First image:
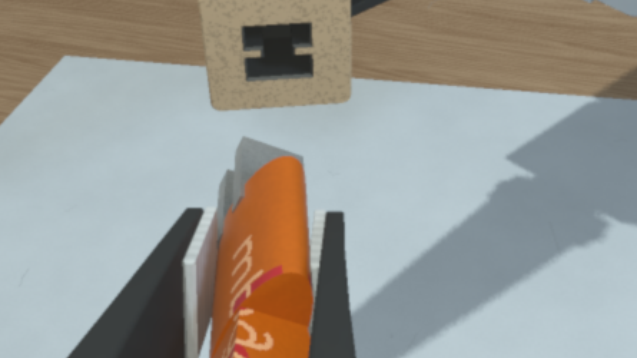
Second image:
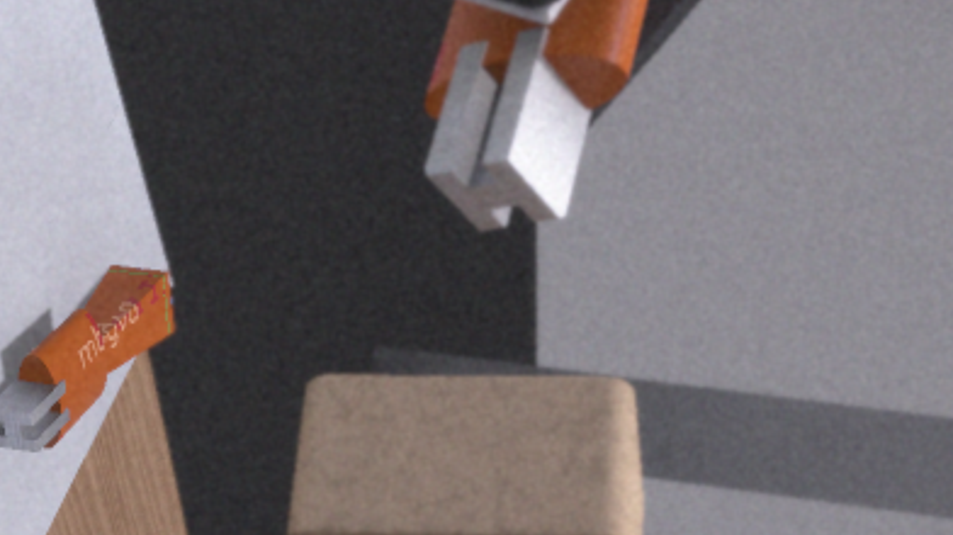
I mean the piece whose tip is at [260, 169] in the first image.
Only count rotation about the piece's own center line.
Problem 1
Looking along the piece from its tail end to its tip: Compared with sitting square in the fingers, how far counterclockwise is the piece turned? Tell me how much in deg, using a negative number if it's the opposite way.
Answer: -24
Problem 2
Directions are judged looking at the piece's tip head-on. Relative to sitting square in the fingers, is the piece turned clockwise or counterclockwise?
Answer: counterclockwise
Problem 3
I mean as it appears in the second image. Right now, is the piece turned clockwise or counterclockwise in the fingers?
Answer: counterclockwise
